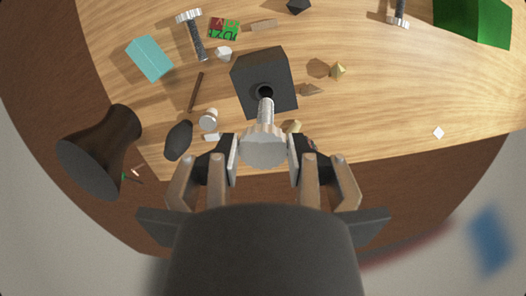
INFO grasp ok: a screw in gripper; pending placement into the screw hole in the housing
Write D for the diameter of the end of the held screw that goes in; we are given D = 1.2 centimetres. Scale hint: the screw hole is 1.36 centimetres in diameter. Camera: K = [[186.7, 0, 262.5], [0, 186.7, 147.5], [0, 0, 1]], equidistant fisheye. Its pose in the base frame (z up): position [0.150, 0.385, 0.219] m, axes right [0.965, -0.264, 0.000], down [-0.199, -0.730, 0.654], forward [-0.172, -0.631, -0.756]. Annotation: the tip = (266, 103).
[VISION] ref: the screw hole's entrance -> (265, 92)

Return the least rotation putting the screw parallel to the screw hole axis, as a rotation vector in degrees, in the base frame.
[1, 3, 0]
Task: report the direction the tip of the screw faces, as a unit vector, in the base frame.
[0.05, -0.01, -1.00]
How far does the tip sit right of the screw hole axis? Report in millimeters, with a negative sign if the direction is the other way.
0
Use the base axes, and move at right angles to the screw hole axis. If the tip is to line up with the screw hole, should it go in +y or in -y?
+y
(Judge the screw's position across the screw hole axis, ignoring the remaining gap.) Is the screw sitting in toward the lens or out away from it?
out
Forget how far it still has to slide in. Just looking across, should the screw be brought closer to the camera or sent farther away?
closer
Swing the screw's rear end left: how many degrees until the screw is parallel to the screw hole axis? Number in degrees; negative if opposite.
-3
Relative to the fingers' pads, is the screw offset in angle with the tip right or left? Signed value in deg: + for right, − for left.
3
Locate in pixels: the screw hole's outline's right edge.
(273, 92)
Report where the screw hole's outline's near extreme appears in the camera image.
(265, 85)
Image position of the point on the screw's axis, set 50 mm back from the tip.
(263, 142)
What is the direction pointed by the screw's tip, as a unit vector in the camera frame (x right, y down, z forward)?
[0.05, -0.65, 0.76]
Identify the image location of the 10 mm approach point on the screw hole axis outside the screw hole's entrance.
(265, 97)
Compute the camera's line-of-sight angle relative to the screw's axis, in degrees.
27°
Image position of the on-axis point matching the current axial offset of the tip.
(265, 100)
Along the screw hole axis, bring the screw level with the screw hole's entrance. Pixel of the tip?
(266, 96)
